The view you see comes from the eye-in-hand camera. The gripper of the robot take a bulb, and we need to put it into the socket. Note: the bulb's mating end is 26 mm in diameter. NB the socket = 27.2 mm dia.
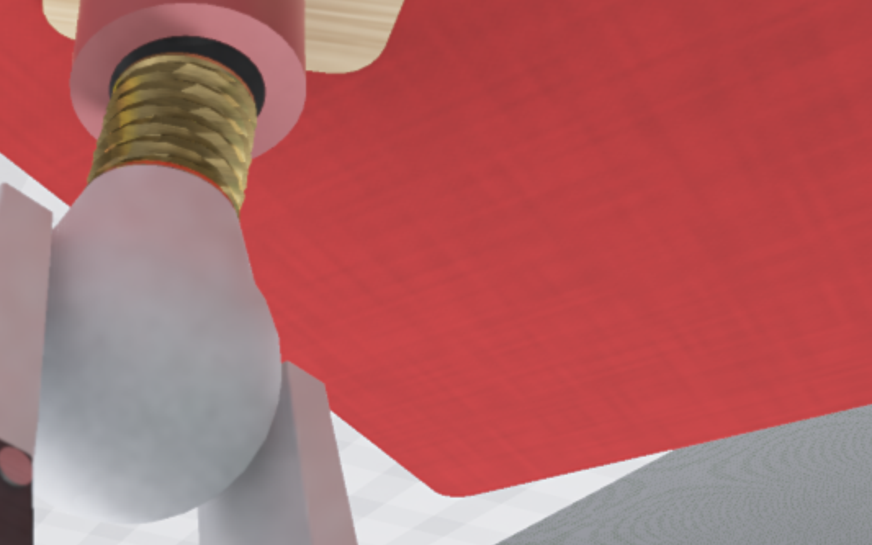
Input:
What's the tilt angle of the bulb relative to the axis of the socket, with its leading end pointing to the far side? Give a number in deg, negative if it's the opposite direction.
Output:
2

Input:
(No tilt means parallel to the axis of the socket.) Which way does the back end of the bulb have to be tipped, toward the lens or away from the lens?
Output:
Away from the lens

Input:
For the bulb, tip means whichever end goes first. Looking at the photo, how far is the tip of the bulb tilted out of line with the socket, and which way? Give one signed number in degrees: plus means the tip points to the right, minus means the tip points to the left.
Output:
7°

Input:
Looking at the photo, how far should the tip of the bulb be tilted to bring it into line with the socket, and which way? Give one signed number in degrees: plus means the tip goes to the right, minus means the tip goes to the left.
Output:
-7°

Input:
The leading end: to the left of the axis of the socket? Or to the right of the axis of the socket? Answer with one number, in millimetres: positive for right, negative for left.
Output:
-0.4
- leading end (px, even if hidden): (184, 105)
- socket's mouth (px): (186, 94)
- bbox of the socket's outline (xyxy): [108, 35, 265, 147]
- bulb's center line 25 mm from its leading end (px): (159, 216)
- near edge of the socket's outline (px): (190, 35)
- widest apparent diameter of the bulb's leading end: 136 px
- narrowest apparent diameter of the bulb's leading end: 98 px
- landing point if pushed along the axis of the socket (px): (184, 93)
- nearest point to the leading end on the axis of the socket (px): (186, 106)
